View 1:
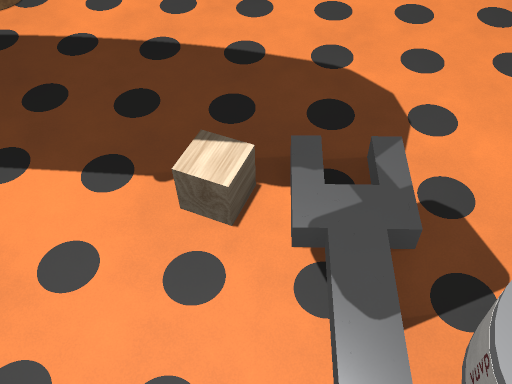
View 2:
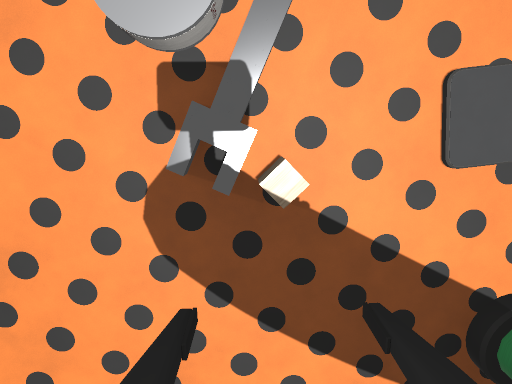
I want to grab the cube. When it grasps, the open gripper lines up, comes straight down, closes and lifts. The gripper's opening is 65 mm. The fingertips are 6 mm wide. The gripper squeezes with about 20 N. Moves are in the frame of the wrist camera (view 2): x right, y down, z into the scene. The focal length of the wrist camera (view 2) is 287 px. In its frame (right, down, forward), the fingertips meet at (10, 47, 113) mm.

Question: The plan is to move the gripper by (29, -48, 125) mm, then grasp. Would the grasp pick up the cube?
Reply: No

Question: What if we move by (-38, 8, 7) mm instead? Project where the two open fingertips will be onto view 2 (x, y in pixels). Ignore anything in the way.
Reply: (108, 326) and (264, 321)

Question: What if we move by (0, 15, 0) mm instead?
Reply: (197, 350) and (362, 345)
